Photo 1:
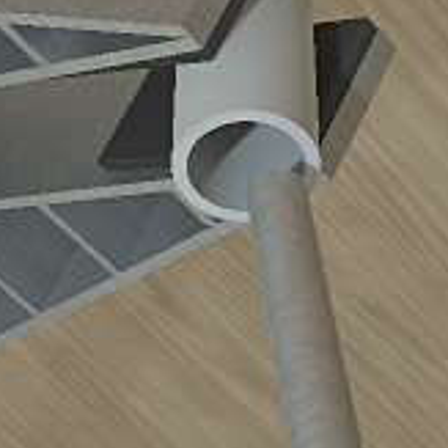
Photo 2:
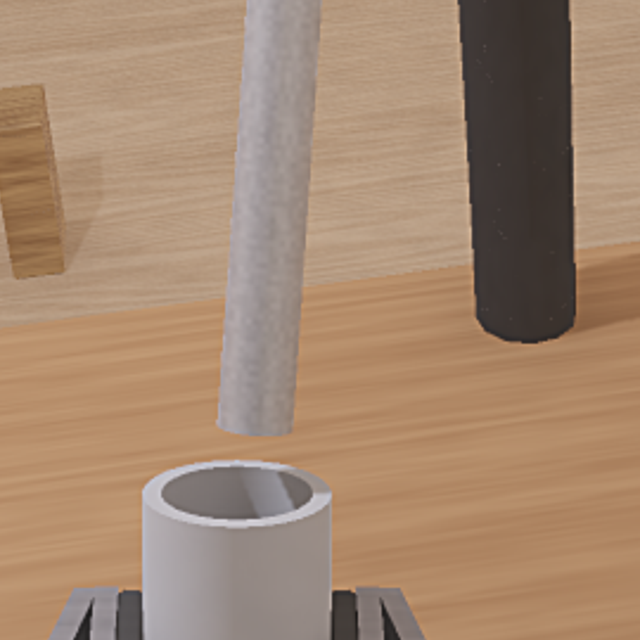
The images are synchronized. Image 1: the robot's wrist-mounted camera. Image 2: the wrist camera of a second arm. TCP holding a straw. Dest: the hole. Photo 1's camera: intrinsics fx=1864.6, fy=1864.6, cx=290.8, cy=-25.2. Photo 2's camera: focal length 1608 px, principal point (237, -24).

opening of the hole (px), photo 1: (246, 167)
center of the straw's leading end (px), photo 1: (276, 193)
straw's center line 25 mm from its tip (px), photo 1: (318, 409)
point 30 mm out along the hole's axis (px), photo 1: (247, 425)
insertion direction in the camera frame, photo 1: [-0.02, -0.58, 0.81]
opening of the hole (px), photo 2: (237, 491)
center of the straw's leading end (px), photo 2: (255, 427)
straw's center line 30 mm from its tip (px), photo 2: (283, 14)
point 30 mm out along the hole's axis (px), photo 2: (237, 70)
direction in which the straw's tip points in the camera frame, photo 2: [-0.07, 1.00, -0.06]
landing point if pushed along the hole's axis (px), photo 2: (255, 480)
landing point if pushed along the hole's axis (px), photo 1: (275, 164)
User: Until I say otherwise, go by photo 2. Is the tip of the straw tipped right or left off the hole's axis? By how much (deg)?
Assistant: left, 4°
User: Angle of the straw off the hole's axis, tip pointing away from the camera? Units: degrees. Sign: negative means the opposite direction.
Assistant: -5
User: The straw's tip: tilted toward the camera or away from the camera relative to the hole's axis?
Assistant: toward
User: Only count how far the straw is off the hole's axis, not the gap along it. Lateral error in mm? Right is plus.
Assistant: 1 mm
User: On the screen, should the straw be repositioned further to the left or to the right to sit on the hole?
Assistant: It should be repositioned further to the left.
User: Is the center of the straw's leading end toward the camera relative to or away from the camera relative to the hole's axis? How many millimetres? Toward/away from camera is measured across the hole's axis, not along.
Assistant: away, 2 mm
